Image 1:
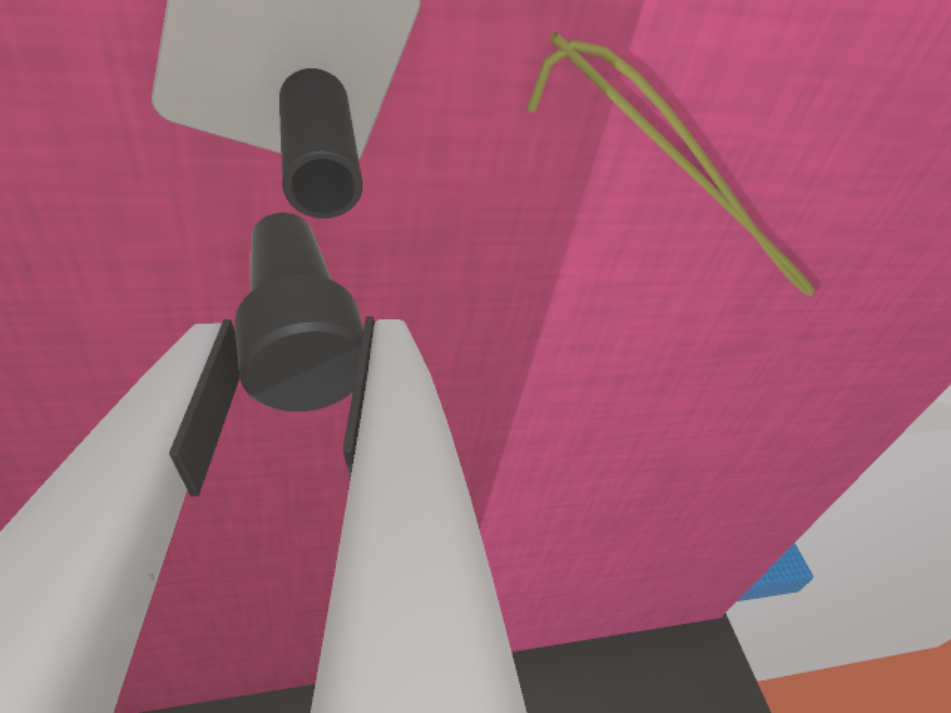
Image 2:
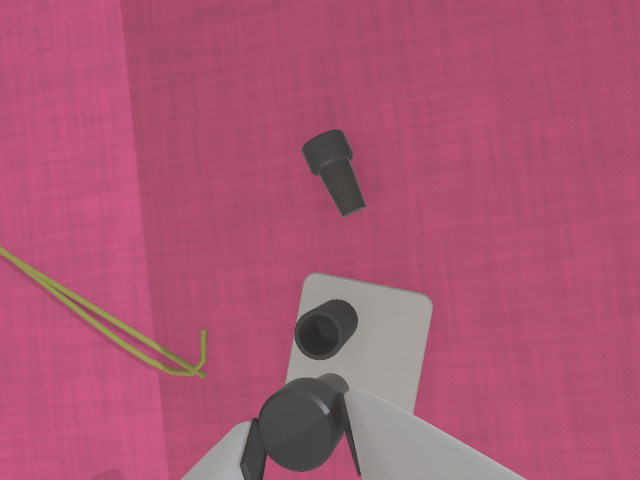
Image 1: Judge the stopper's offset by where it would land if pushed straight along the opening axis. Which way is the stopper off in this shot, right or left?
It's off to the left.

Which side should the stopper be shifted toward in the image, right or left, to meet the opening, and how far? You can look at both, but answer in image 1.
Right, 10 mm

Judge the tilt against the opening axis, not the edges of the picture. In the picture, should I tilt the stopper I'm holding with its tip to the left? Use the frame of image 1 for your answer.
No

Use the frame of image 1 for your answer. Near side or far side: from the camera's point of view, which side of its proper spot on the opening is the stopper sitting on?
Near side

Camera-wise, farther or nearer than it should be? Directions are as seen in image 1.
Nearer

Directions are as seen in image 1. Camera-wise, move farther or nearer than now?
Farther
